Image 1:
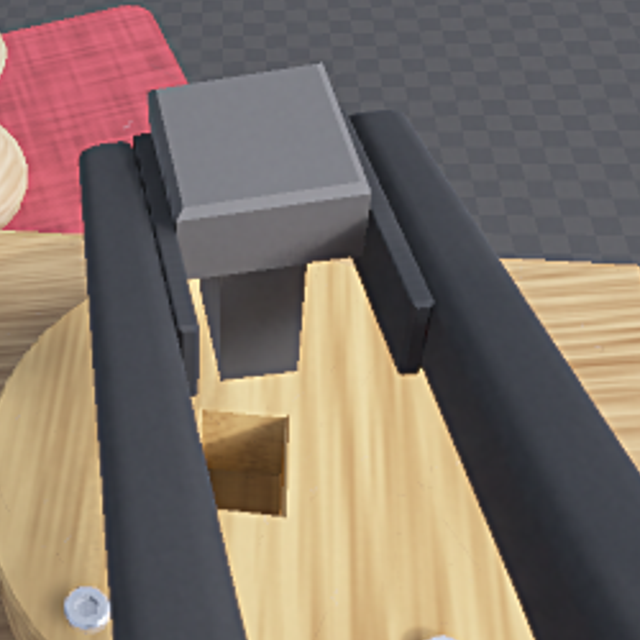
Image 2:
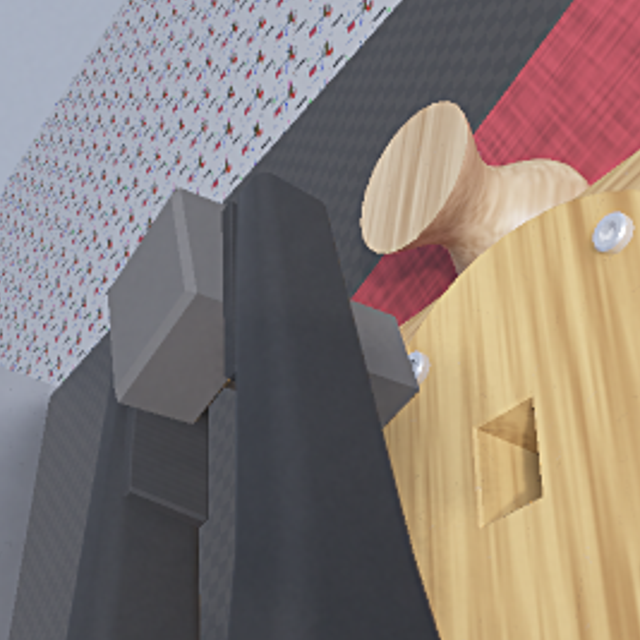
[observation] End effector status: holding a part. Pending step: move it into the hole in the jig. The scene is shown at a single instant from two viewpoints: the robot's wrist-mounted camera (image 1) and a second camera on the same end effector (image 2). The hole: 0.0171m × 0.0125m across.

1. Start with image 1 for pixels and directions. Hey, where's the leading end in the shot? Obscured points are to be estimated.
[247, 335]

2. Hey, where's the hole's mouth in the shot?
[241, 459]

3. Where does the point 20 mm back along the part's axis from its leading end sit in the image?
[249, 248]

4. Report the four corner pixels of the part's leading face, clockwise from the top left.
[209, 302], [267, 294], [288, 370], [226, 377]

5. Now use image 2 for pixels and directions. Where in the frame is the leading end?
[391, 376]

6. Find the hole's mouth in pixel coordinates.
[505, 459]

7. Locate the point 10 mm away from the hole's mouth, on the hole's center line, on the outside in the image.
[455, 439]

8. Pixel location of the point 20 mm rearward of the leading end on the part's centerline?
[279, 338]

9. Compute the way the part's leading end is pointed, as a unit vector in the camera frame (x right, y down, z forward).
[0.85, 0.28, 0.45]

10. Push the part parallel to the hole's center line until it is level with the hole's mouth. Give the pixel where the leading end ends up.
[503, 424]

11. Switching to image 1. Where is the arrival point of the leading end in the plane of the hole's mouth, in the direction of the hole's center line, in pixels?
[243, 424]

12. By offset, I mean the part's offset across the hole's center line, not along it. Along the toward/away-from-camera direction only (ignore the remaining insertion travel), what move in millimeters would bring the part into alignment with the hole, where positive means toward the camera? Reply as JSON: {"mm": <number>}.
{"mm": 6.3}

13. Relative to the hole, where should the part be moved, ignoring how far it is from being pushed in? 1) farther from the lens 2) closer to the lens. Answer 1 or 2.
2

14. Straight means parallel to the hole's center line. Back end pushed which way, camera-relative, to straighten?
Away from the camera.

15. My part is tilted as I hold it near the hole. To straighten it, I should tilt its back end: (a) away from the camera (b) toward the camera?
a

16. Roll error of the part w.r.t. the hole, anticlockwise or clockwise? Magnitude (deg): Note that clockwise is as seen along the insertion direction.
Anticlockwise, 14°

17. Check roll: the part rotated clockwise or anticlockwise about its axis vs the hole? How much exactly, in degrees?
Anticlockwise, 14°

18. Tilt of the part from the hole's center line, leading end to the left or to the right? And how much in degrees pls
0°
